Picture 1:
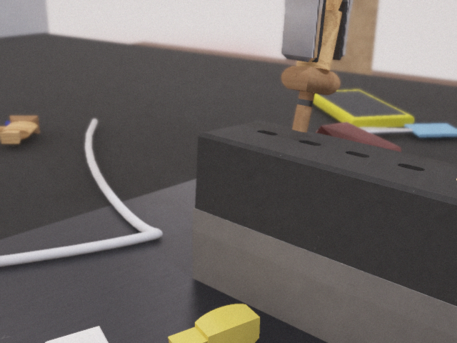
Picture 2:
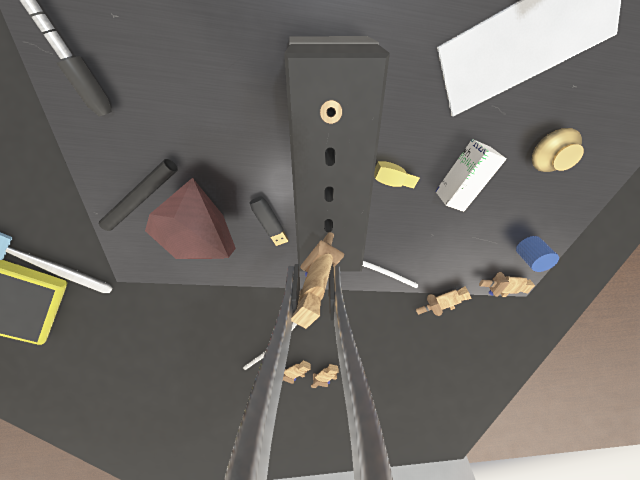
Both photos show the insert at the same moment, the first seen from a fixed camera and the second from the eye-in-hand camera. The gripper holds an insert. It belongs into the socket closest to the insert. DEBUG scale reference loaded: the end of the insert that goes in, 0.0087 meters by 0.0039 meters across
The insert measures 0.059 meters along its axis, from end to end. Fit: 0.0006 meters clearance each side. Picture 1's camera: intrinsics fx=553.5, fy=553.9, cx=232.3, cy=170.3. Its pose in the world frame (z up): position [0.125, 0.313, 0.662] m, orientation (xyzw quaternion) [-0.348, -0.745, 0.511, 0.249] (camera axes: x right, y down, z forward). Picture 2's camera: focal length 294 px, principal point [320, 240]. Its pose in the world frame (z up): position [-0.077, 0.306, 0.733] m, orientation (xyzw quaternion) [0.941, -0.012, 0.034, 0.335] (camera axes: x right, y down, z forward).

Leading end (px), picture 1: [299, 131]
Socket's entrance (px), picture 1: [310, 143]
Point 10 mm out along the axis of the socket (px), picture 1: [312, 118]
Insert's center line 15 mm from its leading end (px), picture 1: [306, 94]
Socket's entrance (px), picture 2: [328, 225]
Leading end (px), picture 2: [328, 237]
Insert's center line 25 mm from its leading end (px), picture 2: [320, 266]
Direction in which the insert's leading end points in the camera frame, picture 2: [0.21, -0.62, 0.75]
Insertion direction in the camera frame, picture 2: [0.00, -0.63, 0.77]
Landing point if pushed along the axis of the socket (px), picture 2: [328, 233]
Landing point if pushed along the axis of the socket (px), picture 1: [298, 140]

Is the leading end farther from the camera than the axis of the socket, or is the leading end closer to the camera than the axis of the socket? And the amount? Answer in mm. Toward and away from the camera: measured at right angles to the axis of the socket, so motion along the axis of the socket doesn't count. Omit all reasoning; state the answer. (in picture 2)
5.5 mm farther

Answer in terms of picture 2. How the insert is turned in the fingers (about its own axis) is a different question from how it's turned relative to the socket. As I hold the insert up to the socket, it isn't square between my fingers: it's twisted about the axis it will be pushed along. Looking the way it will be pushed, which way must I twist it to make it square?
Counterclockwise

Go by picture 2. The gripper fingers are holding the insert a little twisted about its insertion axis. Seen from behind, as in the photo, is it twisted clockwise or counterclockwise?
Clockwise

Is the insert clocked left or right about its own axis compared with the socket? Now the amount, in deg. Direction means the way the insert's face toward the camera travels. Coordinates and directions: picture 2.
29 deg right

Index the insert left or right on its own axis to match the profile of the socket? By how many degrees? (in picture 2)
29 deg left

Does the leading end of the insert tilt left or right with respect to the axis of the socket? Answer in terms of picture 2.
Right
